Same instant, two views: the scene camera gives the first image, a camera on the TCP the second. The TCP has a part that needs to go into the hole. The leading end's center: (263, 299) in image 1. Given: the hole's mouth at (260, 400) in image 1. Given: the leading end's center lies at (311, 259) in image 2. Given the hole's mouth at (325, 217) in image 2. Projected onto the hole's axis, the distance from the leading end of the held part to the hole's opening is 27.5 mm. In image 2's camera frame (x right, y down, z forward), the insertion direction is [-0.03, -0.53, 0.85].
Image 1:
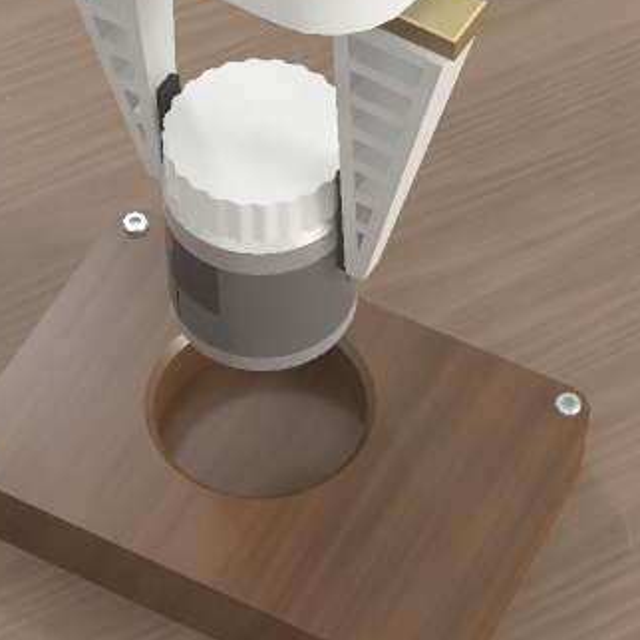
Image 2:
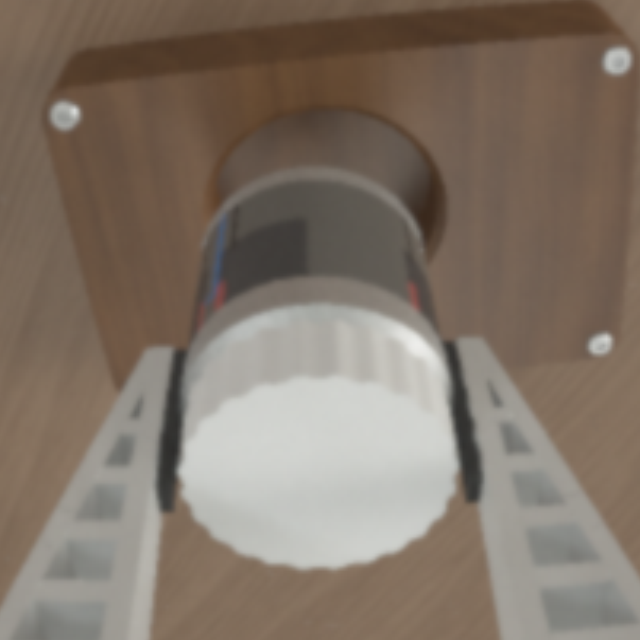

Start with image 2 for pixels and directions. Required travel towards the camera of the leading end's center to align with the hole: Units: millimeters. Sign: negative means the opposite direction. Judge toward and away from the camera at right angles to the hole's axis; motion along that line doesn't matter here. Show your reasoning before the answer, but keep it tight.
Image 2: leading end at (311, 259), hole at (325, 217)
Image 1: leading end at (263, 299), hole at (260, 400)
Let g be the gap along the axis, d the offset away from image 2's camera, and s the offset to the right in image 2
s ≈ -3.0 mm
In image 2 it looks 7.7 mm out along the axis: 0.51 g + 0.86 d + 0.01 s = 7.7
In image 1 it looks 22.0 mm out along the axis: 0.57 g - 0.69 d - 0.46 s = 22.0
Solving: g = 27.4 mm, d = -7.3 mm
So: -7.3

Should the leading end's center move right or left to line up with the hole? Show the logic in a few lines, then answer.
Leading end at (311, 259), hole at (325, 217)
Gap along the axis ≈ 27.5 mm
Pushed straight in, it lands at (309, 187)
Its miss has a component of 14.4 px left
Scale that way ≈ 4.73 px/mm
Offset = 14.4 / 4.73 = 3.0 mm
So: Right
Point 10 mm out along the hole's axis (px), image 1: (259, 375)
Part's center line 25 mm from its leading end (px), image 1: (261, 228)
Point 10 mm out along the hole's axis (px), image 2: (326, 242)
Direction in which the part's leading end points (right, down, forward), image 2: [-0.03, -0.53, 0.85]
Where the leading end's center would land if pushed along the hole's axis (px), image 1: (266, 372)

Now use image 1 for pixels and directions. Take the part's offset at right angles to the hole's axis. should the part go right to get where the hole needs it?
no

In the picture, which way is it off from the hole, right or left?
right
